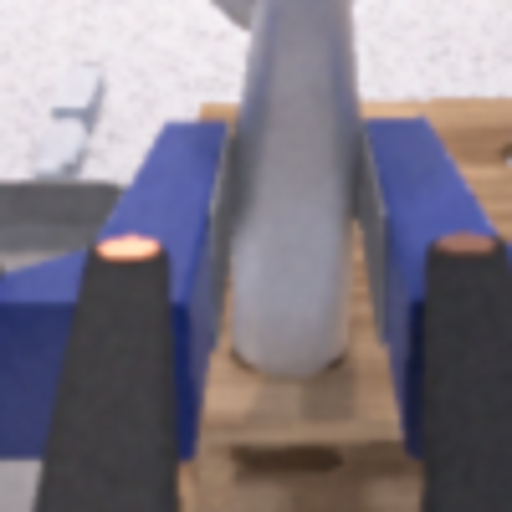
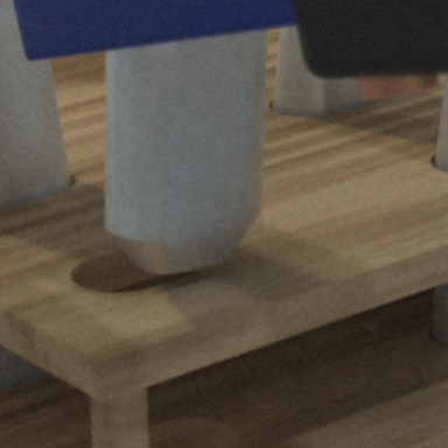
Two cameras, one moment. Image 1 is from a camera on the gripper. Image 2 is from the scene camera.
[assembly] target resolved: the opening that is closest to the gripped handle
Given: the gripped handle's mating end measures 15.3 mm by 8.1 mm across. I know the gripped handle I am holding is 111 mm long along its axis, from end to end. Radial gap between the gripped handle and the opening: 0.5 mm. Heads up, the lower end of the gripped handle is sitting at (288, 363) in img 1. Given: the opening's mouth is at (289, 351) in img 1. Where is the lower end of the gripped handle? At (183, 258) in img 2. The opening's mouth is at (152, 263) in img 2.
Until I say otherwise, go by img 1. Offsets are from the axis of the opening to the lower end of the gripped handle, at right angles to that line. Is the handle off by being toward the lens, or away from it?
Toward the lens, 4.9 mm.
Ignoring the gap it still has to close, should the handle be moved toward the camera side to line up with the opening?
No
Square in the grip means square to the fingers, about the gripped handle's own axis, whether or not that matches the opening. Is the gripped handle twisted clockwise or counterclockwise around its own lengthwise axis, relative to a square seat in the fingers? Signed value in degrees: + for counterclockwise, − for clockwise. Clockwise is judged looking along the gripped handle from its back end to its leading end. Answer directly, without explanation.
0
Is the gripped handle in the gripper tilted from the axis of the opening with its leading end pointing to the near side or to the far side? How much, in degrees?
Far side, 1 deg
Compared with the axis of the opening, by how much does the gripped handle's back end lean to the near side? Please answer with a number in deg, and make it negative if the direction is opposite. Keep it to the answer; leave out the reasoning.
1
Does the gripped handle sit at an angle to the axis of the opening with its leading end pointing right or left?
Left
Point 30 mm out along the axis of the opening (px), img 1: (286, 165)
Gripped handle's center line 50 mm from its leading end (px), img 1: (303, 27)
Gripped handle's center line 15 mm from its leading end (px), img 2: (186, 97)
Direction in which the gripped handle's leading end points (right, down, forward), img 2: [0.01, 0.93, 0.37]
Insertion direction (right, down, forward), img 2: [0.06, 0.92, 0.38]
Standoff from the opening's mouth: 1.9 mm
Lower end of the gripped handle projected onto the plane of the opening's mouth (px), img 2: (183, 278)
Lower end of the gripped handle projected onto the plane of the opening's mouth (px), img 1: (288, 374)
